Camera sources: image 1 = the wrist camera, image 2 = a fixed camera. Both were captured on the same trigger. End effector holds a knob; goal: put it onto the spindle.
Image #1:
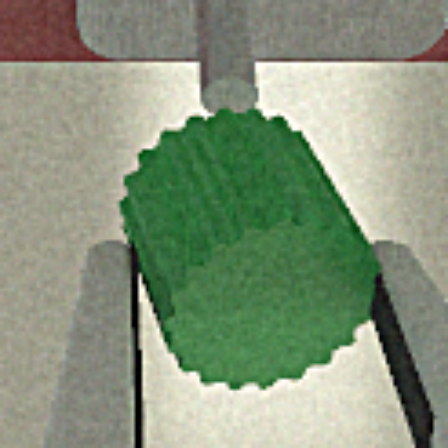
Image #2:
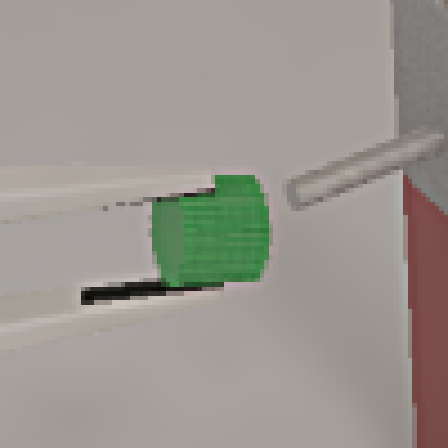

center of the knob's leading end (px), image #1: [218, 191]
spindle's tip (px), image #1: [229, 98]
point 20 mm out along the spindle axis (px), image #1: [240, 226]
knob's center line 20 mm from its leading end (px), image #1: [273, 305]
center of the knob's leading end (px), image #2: [252, 227]
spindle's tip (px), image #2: [292, 195]
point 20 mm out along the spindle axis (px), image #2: [216, 226]
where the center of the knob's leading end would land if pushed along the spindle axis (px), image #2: [299, 209]
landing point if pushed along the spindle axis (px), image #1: [212, 114]
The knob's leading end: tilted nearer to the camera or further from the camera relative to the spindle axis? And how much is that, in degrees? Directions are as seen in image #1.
further, 10.7°
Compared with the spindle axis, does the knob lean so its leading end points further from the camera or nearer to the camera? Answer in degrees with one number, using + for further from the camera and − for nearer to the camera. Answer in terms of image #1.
10.7
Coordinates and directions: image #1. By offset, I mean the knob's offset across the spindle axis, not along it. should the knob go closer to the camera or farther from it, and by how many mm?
closer to the camera, 2.7 mm
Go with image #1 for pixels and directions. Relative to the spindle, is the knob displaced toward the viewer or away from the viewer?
Away from the viewer
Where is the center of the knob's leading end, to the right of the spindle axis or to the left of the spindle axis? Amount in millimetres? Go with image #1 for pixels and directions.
left, 2.3 mm
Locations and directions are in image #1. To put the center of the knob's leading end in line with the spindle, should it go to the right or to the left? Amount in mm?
right, 2.3 mm
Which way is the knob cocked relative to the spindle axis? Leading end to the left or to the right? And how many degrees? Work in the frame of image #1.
left, 14.4°
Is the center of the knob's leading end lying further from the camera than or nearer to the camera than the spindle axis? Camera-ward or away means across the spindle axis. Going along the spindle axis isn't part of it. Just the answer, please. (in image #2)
nearer
